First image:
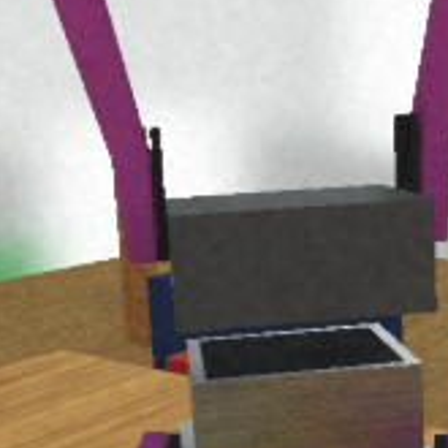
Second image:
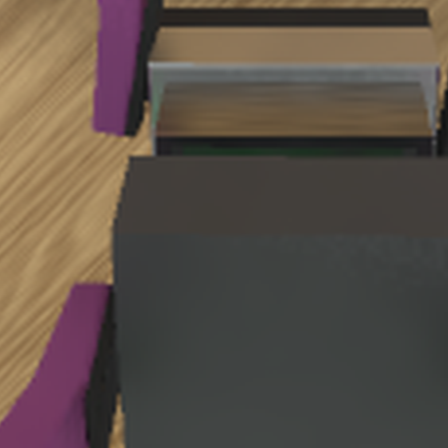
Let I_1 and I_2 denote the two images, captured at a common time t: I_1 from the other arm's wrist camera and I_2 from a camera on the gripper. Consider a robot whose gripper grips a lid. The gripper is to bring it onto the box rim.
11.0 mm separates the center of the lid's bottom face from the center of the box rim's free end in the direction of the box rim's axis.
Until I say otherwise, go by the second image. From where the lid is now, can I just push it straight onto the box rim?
Yes. It's lined up and straight, so guide it straight on.
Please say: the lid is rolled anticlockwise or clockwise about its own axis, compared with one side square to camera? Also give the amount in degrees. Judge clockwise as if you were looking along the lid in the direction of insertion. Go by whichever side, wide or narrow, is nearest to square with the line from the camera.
0.0°
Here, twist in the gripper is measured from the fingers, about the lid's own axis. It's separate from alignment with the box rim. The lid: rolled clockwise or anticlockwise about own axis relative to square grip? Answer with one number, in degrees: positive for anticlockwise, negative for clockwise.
0.0
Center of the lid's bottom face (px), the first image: [292, 301]
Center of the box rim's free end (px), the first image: [295, 350]
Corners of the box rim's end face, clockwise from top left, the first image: [186, 339], [378, 323], [422, 363], [192, 384]
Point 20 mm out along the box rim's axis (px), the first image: [290, 260]
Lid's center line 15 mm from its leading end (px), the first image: [289, 233]
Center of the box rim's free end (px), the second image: [292, 227]
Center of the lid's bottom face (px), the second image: [292, 264]
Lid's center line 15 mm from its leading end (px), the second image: [292, 321]
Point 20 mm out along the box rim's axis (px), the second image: [292, 297]
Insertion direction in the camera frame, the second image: [0.04, -0.38, 0.92]
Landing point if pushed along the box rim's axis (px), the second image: [292, 227]
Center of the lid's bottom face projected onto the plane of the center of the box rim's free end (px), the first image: [295, 350]
